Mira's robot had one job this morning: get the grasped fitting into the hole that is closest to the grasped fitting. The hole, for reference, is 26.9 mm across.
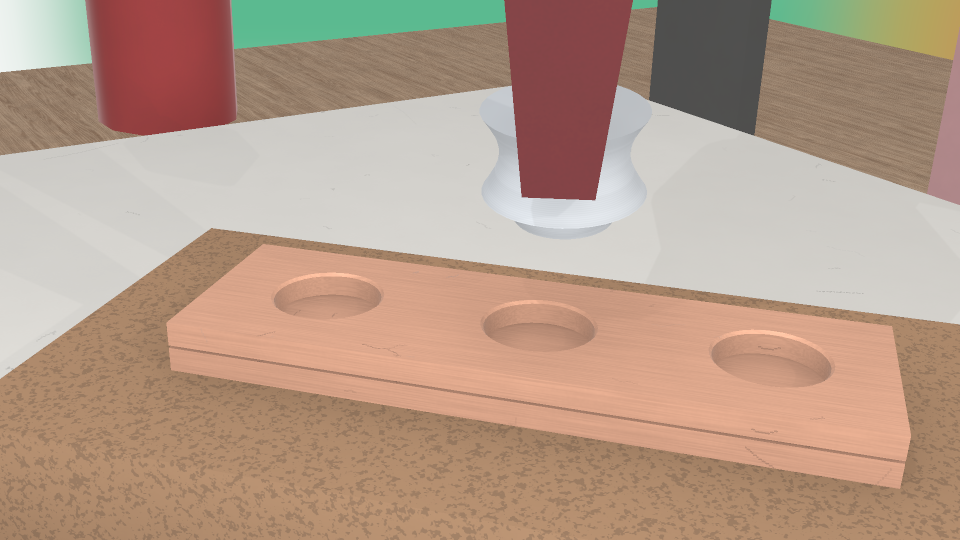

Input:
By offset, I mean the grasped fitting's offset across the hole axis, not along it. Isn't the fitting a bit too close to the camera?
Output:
No

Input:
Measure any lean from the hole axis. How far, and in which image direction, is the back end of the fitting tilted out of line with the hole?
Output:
2° to the left

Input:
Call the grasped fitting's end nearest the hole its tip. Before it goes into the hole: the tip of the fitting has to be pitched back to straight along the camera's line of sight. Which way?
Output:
Toward the lens

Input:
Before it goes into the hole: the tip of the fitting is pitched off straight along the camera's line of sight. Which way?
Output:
Away from the lens

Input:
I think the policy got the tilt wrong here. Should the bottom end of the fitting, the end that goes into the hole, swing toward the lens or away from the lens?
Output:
toward

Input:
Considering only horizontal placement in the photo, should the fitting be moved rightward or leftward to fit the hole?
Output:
It should be moved leftward.

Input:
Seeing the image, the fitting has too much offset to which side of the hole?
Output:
The right

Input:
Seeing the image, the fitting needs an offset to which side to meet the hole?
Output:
The left
